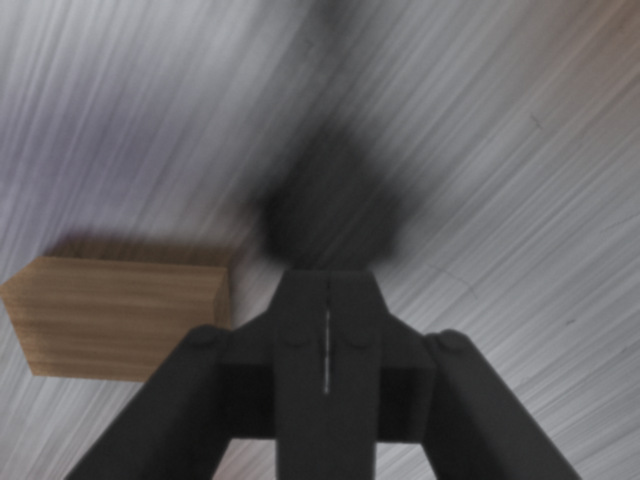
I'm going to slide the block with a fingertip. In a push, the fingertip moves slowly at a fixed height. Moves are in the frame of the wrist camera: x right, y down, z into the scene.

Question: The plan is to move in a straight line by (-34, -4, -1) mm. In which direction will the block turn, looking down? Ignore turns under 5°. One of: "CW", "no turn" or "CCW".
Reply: CCW

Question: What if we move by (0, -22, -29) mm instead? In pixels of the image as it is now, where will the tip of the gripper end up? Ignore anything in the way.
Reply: (331, 198)
